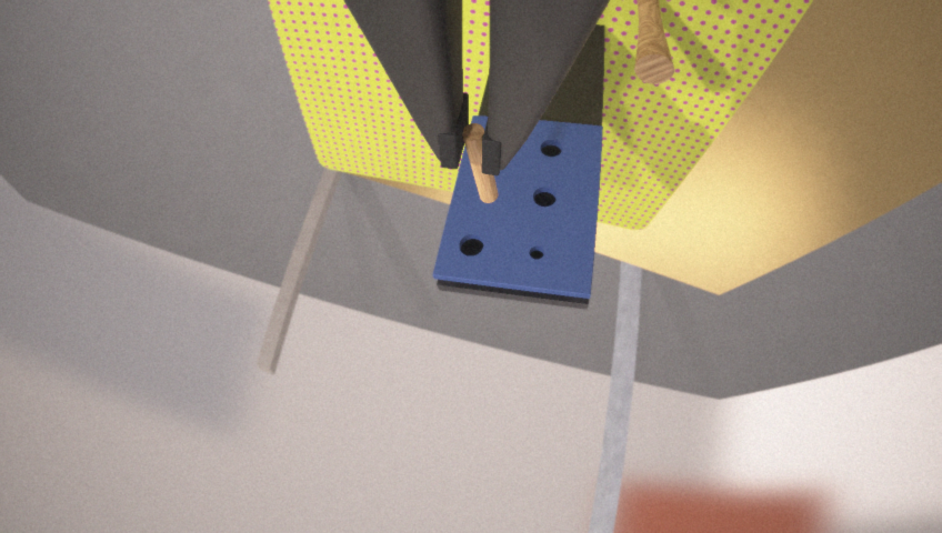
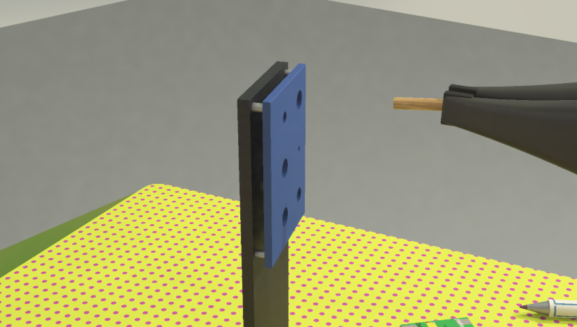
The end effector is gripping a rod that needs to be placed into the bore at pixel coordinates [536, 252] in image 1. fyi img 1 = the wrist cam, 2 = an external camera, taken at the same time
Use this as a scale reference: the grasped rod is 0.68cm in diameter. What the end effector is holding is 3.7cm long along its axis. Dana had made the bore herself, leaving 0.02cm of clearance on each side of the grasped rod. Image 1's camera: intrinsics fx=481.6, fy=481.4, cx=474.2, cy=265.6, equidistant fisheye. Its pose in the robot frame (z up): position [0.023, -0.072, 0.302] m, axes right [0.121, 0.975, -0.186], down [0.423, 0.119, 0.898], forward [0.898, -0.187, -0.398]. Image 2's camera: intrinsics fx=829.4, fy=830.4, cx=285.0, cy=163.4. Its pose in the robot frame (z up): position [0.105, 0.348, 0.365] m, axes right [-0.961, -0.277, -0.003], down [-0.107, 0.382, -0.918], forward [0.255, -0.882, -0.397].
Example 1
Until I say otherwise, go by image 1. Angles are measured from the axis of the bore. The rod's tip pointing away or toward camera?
away
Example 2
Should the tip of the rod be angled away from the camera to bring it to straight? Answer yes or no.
no
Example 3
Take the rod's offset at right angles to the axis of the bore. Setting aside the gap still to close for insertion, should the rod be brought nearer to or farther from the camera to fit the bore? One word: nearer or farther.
farther
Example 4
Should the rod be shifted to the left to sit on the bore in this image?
No
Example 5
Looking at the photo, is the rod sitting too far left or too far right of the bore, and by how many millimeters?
Too far left, 17.6 mm
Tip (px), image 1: (488, 195)
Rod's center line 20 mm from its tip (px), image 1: (481, 164)
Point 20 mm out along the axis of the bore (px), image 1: (536, 232)
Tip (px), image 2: (394, 103)
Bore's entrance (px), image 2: (284, 117)
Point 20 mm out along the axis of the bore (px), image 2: (318, 120)
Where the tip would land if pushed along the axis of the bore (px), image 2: (292, 94)
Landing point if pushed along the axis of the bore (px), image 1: (501, 265)
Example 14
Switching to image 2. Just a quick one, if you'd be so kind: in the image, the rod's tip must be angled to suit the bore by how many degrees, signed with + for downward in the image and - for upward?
-3°
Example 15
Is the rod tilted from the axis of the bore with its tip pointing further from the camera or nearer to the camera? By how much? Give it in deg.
0°
